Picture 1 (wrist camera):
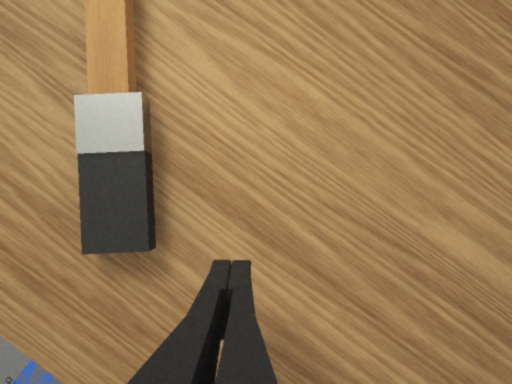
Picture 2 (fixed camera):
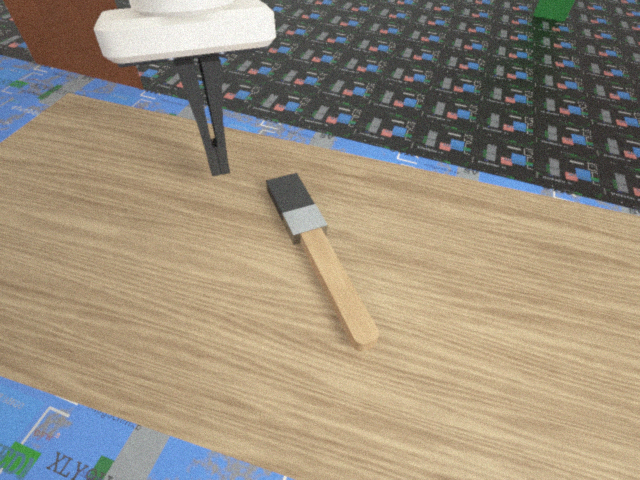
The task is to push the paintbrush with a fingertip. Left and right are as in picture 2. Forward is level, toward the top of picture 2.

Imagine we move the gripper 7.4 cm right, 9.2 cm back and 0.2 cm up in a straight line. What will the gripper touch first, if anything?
Nothing
